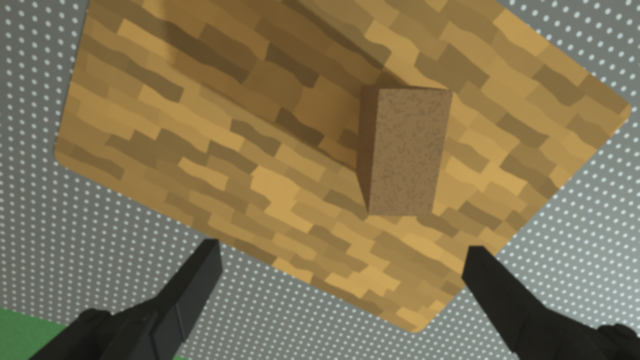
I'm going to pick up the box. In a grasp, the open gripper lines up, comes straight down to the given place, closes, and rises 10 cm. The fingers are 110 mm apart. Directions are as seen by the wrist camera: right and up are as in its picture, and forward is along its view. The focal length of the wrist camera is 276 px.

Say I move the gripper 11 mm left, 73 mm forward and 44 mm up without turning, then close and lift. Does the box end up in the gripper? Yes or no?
No

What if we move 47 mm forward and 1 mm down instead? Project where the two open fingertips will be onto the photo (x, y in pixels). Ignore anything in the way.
(248, 236) and (424, 241)

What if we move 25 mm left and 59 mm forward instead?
(214, 231) and (379, 235)

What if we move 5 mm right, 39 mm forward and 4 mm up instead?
(253, 230) and (439, 235)

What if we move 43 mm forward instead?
(246, 236) and (427, 240)
